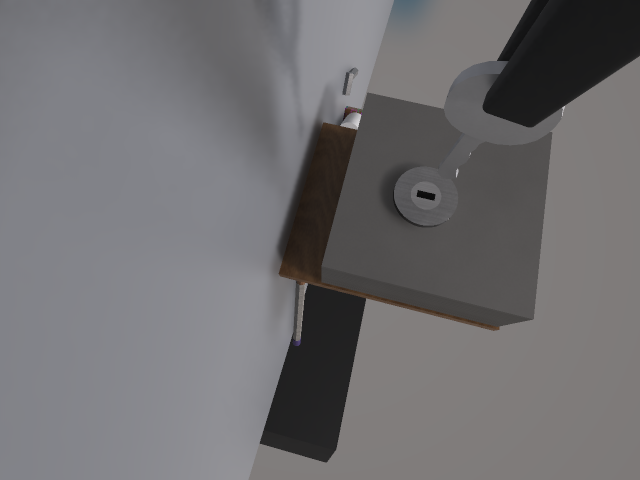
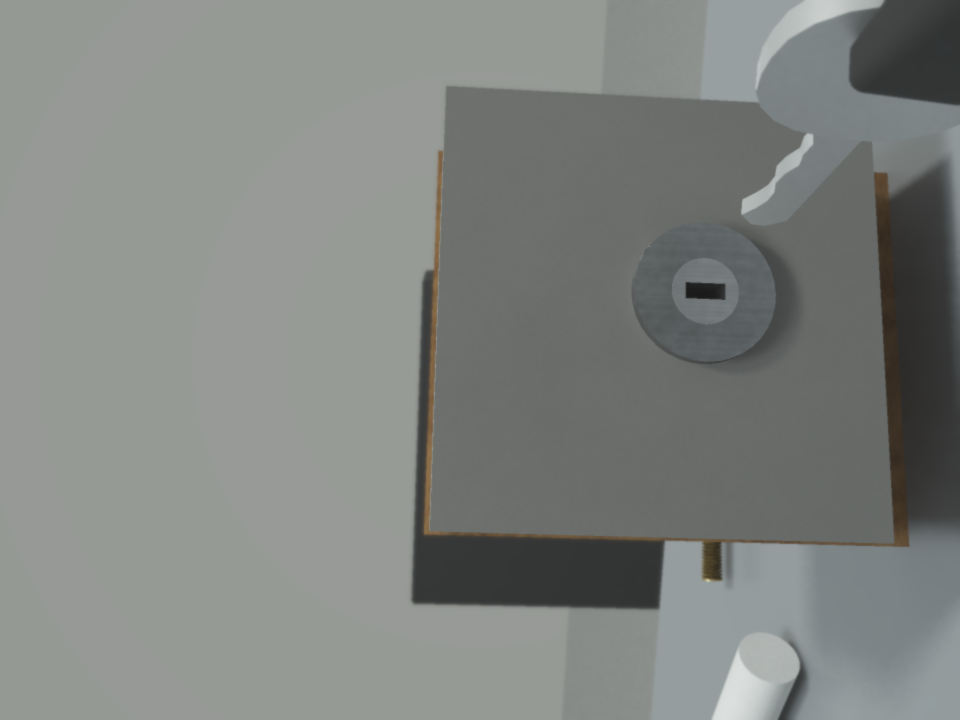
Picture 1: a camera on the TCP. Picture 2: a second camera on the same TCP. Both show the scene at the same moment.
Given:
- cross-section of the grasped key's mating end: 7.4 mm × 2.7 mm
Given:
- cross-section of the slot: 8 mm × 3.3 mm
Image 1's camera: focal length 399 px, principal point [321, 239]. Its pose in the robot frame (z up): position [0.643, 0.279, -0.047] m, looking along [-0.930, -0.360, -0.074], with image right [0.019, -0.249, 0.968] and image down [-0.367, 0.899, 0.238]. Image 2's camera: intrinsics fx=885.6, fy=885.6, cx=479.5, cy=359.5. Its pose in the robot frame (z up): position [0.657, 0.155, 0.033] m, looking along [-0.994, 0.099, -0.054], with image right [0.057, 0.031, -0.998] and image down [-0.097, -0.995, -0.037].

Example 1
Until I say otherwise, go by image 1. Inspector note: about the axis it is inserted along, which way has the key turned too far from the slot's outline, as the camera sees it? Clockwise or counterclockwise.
clockwise
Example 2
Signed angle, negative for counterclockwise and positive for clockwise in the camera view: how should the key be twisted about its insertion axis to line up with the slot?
-6°
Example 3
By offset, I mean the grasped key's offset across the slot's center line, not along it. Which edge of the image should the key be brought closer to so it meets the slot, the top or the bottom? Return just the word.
top
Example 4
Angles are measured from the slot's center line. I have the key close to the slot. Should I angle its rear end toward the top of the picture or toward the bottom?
Top
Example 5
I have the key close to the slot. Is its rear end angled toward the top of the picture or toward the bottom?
Bottom
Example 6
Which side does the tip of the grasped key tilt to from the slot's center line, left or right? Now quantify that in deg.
1 deg left
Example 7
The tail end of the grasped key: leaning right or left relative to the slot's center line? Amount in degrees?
1 deg right
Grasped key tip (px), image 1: [444, 174]
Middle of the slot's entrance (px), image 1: [426, 195]
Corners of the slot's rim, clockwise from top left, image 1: [417, 190], [435, 194], [434, 200], [416, 196]
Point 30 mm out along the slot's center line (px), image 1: [446, 162]
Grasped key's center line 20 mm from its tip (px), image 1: [465, 150]
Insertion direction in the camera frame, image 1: [0.00, 0.29, 0.96]
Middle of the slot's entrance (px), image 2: [705, 291]
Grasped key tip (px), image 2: [758, 217]
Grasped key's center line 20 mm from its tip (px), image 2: [803, 162]
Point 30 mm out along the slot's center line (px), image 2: [762, 244]
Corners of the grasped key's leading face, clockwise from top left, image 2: [751, 208], [765, 210], [764, 225], [750, 224]
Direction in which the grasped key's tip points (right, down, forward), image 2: [-0.02, 0.23, 0.97]
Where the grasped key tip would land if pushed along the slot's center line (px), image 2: [702, 267]
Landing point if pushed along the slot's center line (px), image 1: [425, 205]
